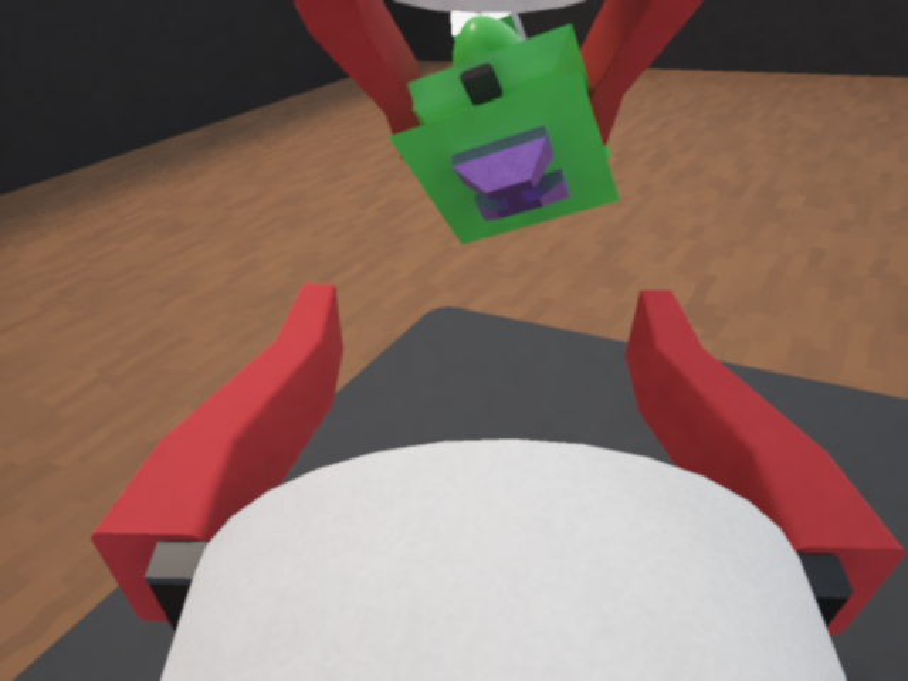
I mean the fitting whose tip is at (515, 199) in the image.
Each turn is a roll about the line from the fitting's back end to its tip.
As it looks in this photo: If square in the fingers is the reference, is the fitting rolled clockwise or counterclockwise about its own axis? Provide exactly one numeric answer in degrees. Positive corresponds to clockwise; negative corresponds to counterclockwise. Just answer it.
-19
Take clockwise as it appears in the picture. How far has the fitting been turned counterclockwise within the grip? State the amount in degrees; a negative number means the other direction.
19
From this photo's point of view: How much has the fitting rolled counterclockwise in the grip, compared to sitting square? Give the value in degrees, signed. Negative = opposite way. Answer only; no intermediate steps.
19
